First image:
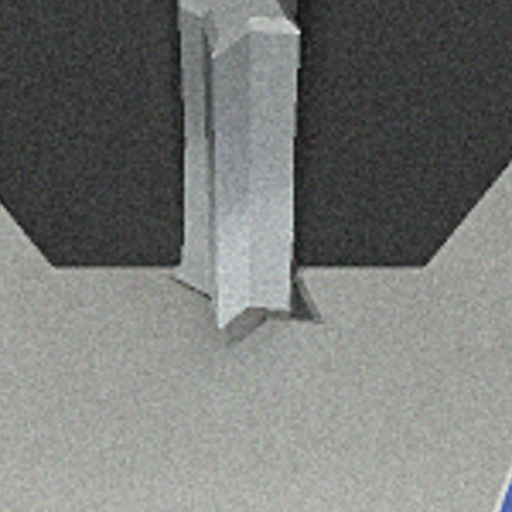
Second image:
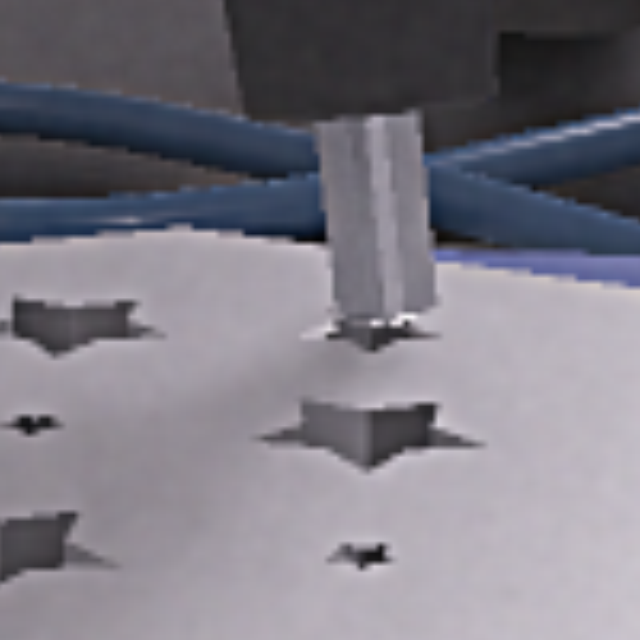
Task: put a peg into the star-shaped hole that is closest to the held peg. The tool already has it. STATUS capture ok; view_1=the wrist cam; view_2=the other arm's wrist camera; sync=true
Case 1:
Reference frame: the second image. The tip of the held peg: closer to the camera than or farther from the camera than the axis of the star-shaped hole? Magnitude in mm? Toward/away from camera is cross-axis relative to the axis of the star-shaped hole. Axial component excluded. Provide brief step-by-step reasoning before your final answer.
The second image: tip at (387, 311), star-shaped hole at (371, 330)
The first image: tip at (238, 281), star-shaped hole at (253, 276)
Let g be the gap along the axis, d the offset away from the second image's camera, and s the offset to the right in the second image
s ≈ 1.2 mm
In the second image it looks 1.3 mm out along the axis: 0.96 g + 0.29 d = 1.3
In the first image it looks -0.9 mm across the axis (right is positive): 1.0 d + 0.05 s = -0.9
Solving: g = 1.6 mm, d = -1.0 mm
Answer: 1.0 mm closer
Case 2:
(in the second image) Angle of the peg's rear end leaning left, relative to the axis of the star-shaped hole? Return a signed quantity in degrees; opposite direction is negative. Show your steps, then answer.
Tip at (387, 311)
10 mm back along its center line: (373, 179)
If it were straight, that would be at (389, 178)
The difference has a component of 16.0 px left
At about 13.93 px/mm, that's 16.0 / 13.93 = 1.1 mm
Its rear end leans asin(1.1 / 10) = 6° that way, so its tip points right
Answer: 6
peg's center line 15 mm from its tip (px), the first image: (237, 145)
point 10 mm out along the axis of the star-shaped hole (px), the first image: (256, 207)
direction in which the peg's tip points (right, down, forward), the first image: [0.00, 0.45, 0.89]
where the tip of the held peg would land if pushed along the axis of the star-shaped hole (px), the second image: (387, 334)
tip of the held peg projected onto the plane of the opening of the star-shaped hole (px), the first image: (237, 292)
